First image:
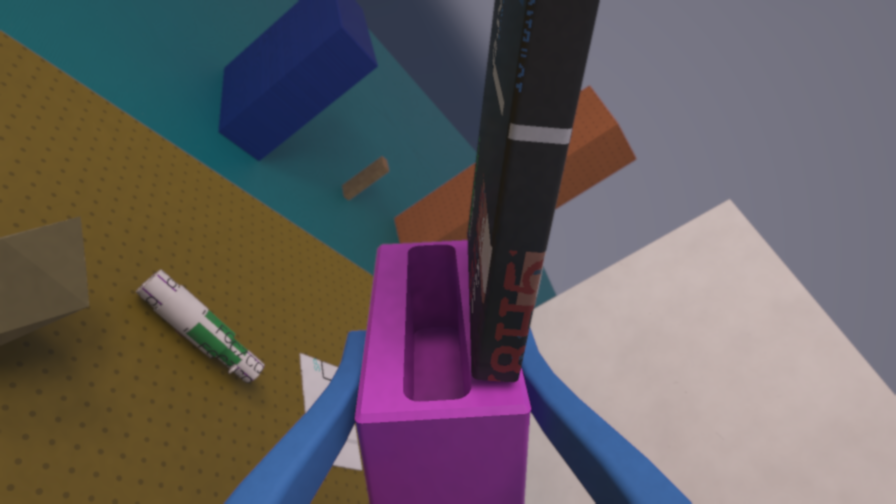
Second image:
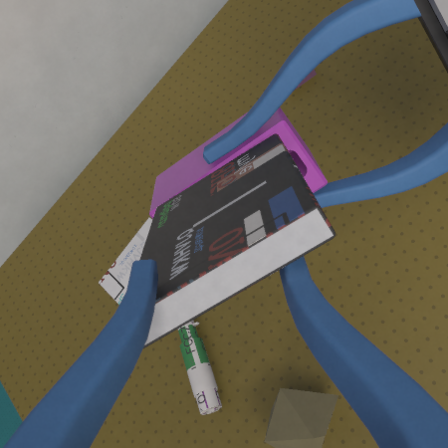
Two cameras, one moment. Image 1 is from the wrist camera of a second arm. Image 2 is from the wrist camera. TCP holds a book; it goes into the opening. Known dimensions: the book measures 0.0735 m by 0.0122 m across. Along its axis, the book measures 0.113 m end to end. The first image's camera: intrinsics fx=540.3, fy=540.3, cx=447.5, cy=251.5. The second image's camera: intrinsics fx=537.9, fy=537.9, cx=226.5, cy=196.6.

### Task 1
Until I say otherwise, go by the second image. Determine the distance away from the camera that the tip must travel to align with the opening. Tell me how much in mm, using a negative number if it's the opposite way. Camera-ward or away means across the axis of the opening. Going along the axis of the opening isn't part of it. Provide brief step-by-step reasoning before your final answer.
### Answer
The second image: tip at (221, 180), opening at (238, 201)
The first image: tip at (488, 293), opening at (433, 307)
Let g be the gap along the axis, d the offset away from the second image's camera, and s the offset to the right in the second image
s ≈ -7.7 mm
In the second image it looks -12.0 mm out along the axis: 0.43 g + 0.9 d + 0.03 s = -12.0
In the first image it looks 3.2 mm out along the axis: 0.81 g + 0.29 d - 0.51 s = 3.2
Solving: g = 4.6 mm, d = -15.3 mm
Answer: 15.3
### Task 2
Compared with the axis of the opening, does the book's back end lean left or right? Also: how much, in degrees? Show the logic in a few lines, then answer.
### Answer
Tip at (221, 180)
50 mm back along its center line: (222, 213)
If it were straight, that would be at (225, 225)
The difference has a component of 1.6 px left
At about 2.36 px/mm, that's 1.6 / 2.36 = 0.7 mm
Its back end leans asin(0.7 / 50) = 1° that way, so its tip points right
Answer: left, 1 deg
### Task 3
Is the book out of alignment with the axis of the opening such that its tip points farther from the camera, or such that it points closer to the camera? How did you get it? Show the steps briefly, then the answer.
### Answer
If it were straight, the book would be seen about 23° from end-on
It's seen about 16° from end-on
Its back end leans 23 - 16 = 7° closer to the camera, so its tip points farther from the camera
Answer: farther
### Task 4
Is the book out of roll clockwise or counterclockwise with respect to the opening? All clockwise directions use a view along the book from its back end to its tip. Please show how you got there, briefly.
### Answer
Across its tip, its midline runs from (161, 217) to (283, 142)
Matched to the opening, that would run from (164, 220) to (280, 138)
So it's rolled about 3° clockwise
Answer: clockwise
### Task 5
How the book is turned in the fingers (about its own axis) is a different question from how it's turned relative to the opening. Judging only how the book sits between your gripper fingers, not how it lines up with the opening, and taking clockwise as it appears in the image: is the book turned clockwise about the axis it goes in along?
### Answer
No
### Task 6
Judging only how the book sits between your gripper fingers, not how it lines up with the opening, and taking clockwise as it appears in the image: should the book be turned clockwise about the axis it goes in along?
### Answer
Yes
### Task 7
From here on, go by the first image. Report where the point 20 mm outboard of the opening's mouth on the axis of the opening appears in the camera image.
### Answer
(430, 251)
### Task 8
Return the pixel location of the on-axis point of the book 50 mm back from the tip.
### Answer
(512, 139)
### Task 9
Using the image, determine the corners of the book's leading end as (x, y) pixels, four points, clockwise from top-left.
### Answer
(466, 231), (500, 233), (519, 383), (471, 380)
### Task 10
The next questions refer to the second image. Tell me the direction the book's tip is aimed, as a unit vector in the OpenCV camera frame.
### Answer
[-0.02, -0.30, 0.95]
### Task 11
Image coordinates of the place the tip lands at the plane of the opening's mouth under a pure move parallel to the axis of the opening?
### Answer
(220, 177)
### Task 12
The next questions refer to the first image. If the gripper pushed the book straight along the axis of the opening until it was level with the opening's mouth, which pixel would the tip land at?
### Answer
(488, 305)
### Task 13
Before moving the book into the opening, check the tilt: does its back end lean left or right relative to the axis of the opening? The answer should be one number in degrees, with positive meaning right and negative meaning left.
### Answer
7
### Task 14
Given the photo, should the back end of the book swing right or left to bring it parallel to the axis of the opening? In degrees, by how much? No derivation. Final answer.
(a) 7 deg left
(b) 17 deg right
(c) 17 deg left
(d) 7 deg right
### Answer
a
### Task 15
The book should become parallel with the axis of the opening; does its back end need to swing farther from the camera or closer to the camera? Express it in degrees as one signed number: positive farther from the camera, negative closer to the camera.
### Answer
2
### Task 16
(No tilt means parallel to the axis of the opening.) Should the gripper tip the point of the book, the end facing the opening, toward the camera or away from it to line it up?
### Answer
Toward the camera
